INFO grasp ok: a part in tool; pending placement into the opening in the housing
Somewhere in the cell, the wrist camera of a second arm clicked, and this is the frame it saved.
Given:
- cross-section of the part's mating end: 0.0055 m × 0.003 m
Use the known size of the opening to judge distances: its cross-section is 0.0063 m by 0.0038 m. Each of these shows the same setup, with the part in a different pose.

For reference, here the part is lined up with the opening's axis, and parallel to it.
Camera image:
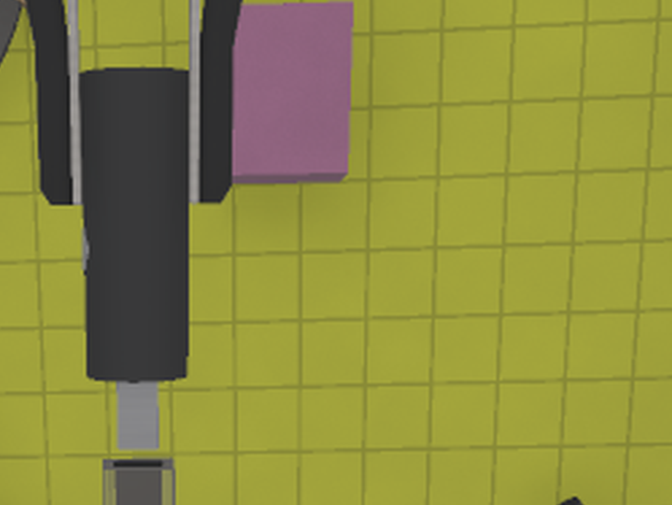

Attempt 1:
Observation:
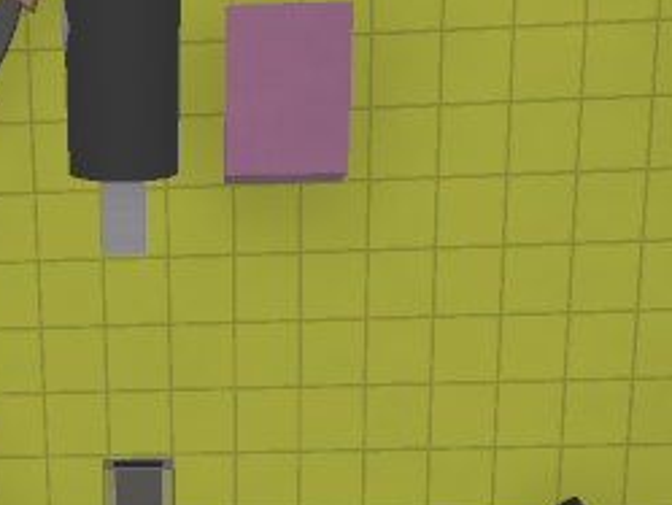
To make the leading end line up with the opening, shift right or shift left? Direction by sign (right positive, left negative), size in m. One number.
+0.0015

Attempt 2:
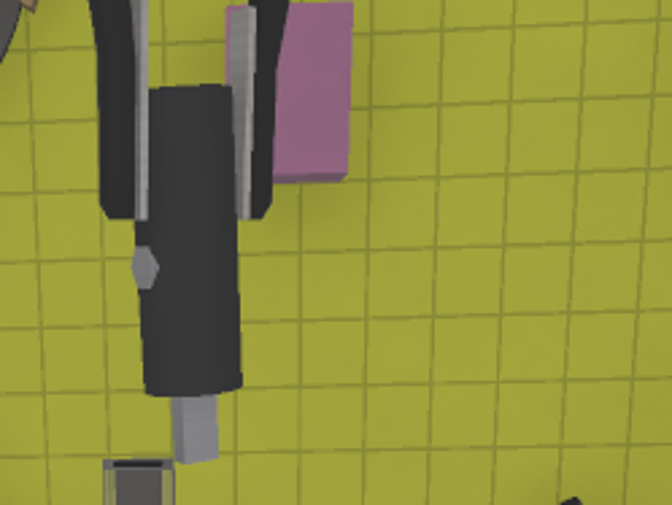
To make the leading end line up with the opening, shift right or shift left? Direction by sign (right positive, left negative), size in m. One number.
-0.0080

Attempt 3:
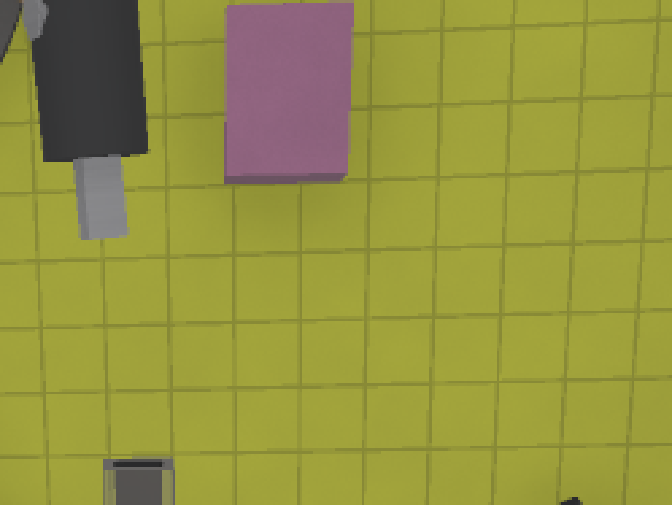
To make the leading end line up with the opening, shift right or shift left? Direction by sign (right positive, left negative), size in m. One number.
+0.0040

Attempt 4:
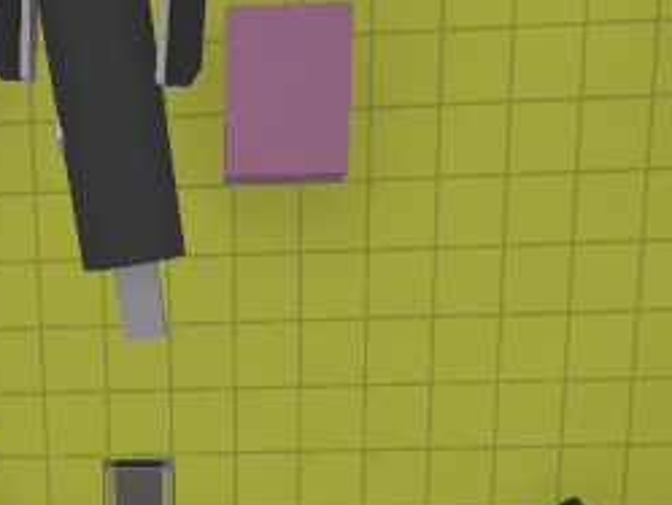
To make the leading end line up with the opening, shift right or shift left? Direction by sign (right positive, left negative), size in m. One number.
-0.0012

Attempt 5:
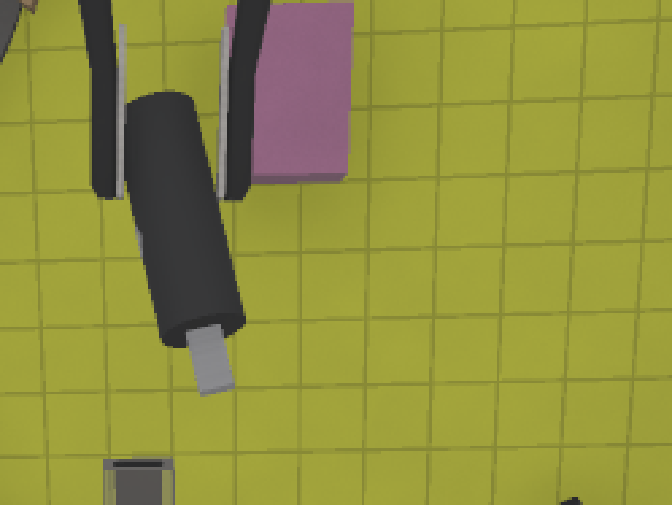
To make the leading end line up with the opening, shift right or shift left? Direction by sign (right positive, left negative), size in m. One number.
-0.0113
